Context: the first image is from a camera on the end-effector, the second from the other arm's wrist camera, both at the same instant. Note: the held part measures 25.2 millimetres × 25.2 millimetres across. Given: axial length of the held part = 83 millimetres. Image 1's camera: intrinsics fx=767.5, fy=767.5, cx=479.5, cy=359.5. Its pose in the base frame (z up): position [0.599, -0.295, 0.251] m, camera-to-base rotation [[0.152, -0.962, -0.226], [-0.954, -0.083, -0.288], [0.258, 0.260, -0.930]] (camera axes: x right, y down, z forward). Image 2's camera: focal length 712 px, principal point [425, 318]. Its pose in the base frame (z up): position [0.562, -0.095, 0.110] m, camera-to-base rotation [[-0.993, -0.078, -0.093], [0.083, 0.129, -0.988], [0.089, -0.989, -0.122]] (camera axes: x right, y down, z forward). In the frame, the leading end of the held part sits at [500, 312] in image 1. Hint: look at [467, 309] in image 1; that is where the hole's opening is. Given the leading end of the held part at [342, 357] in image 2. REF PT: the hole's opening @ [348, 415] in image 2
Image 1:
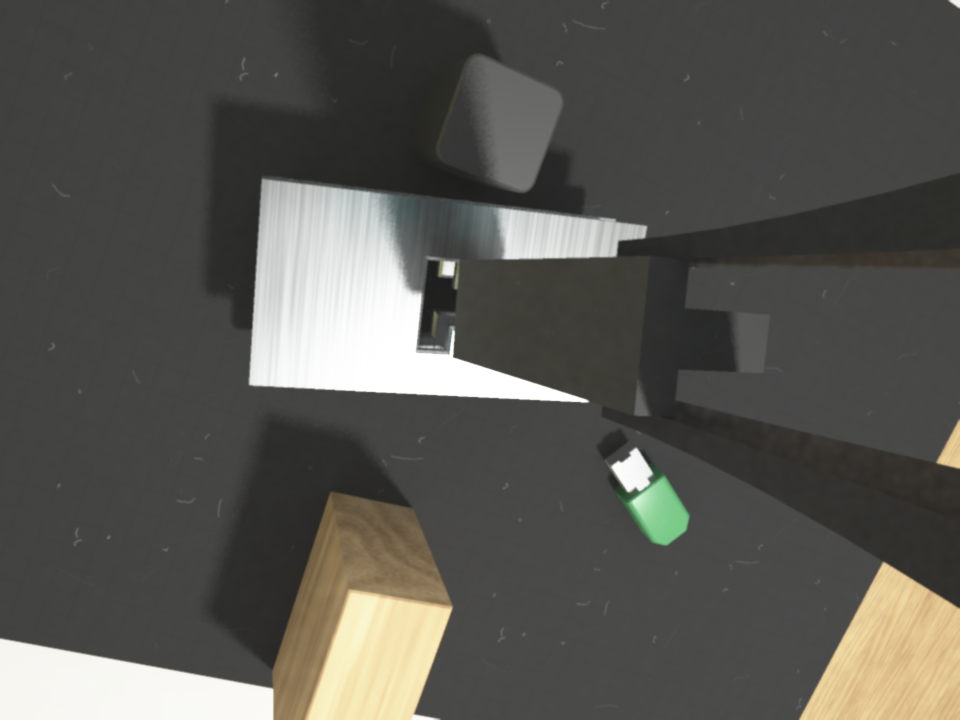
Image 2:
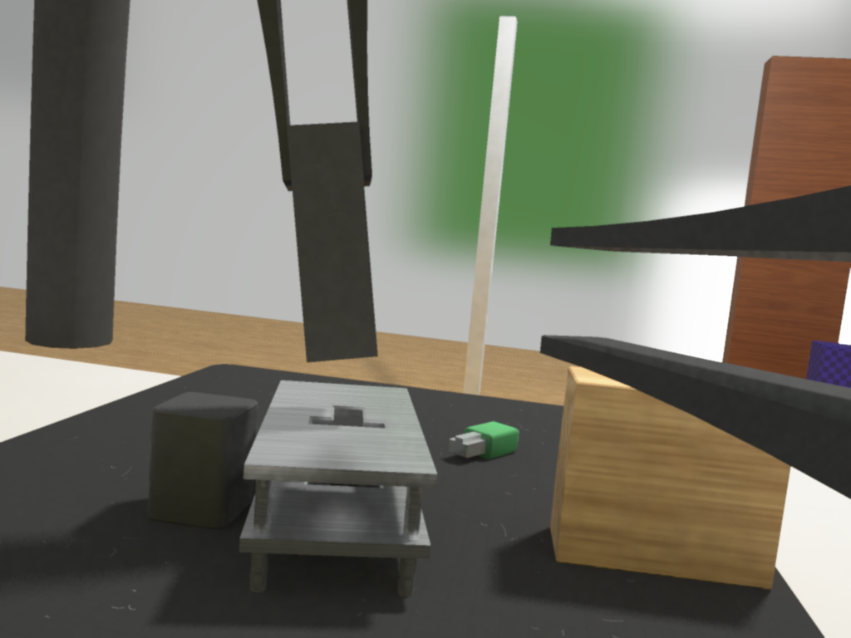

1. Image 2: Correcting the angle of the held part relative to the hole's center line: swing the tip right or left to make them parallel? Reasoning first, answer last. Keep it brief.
Tip at [342, 357]
50 mm back along its center line: [331, 222]
If it were straight, that would be at [353, 221]
The difference has a component of 21.6 px left
At about 2.75 px/mm, that's 21.6 / 2.75 = 7.9 mm
Its tail end leans asin(7.9 / 50) = 9° that way, so its tip points right
Final answer: left
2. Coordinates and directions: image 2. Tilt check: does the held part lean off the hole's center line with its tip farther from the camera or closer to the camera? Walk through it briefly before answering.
If it were straight, the held part would be seen about 79° from end-on
It's seen about 86° from end-on
Its tail end leans 86 - 79 = 7° farther from the camera, so its tip points closer to the camera
Final answer: closer
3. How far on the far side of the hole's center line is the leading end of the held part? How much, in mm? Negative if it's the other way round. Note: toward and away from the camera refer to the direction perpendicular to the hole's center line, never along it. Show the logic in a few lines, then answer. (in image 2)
Image 2: tip at [342, 357], hole at [348, 415]
Image 1: tip at [500, 312], hole at [467, 309]
Let g be the gap along the axis, d the offset away from image 2's camera, and s the offset to the right in image 2
s ≈ -3.9 mm
In image 2 it looks 21.4 mm out along the axis: 0.97 g + 0.26 d = 21.4
In image 1 it looks 7.1 mm out along the axis: 0.31 g + 0.8 d + 0.51 s = 7.1
Solving: g = 21.2 mm, d = 3.1 mm
Final answer: 3.1
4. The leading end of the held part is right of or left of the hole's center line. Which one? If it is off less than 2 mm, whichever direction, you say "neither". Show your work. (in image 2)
Tip at [342, 357], hole at [348, 415]
Gap along the axis ≈ 21.4 mm
Pushed straight in, it lands at [338, 412]
Its miss has a component of 10.4 px left
Scale that way ≈ 2.69 px/mm
Offset = 10.4 / 2.69 = 3.9 mm
Final answer: left
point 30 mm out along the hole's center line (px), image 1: [496, 333]
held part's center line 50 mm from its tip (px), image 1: [599, 325]
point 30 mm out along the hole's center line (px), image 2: [354, 336]
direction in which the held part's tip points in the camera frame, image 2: [0.08, 1.00, 0.03]
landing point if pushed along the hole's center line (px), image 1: [479, 297]
